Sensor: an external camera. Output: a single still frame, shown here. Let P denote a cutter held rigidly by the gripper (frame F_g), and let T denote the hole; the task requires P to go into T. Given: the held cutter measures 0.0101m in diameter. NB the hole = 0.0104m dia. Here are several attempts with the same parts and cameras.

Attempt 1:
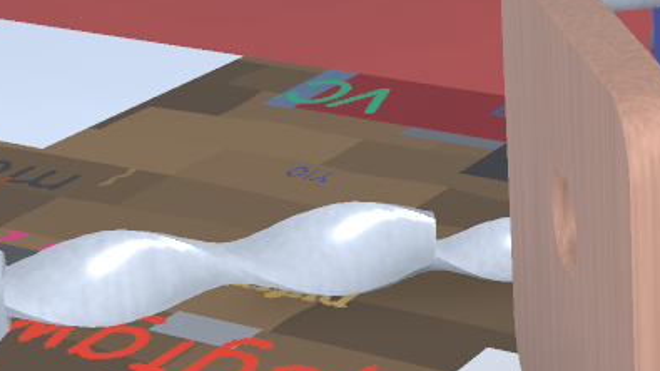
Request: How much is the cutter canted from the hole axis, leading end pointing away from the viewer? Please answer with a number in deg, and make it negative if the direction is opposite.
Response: 0

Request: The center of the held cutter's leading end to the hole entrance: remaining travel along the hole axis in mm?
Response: 15 mm

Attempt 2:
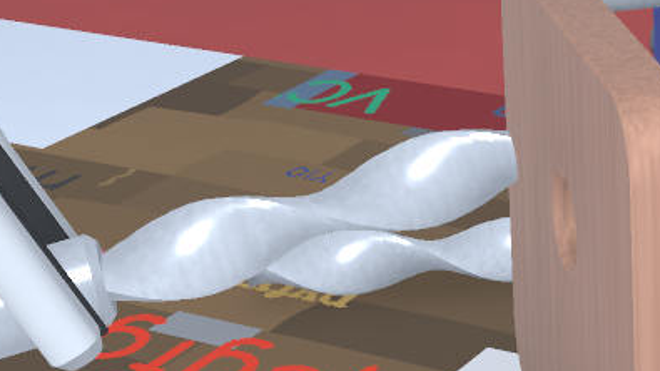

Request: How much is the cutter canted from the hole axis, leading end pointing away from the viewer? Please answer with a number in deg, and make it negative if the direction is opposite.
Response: -4

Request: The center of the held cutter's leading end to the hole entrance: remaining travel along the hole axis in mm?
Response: 6 mm
